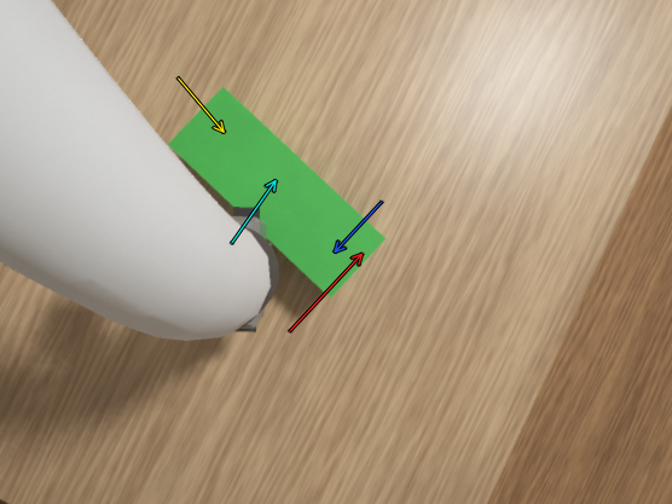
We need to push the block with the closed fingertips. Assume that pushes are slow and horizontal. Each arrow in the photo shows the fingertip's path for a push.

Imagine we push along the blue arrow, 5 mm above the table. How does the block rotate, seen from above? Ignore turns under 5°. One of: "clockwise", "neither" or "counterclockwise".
clockwise
